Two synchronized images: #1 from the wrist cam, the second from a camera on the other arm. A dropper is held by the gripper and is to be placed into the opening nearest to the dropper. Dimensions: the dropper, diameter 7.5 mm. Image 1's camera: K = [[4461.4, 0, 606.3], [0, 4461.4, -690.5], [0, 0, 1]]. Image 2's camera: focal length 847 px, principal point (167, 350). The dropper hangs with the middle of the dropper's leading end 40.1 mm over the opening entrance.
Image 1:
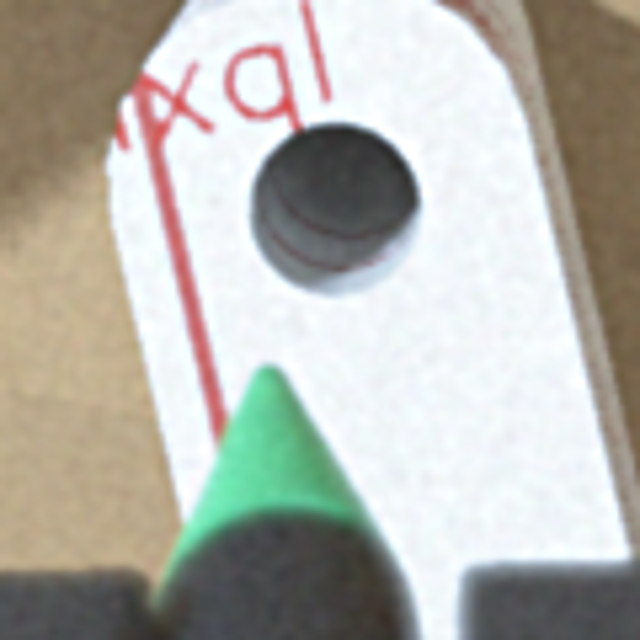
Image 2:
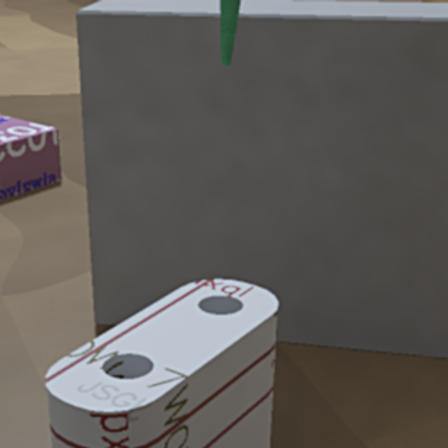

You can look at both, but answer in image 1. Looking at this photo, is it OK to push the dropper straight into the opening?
No. Tilt the dropper's back end 4.4° left, pivoting on its leading end. Then slide it straight in.
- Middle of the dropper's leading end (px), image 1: (268, 383)
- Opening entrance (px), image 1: (335, 209)
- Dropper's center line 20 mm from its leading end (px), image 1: (277, 515)
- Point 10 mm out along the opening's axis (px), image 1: (323, 248)
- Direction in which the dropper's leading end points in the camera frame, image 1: [-0.09, 0.03, 1.00]
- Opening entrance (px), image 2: (220, 304)
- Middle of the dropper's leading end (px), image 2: (225, 64)
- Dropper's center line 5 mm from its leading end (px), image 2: (228, 29)
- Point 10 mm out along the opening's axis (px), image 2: (221, 251)
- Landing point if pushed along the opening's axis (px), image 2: (220, 303)
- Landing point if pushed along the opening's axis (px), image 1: (325, 199)
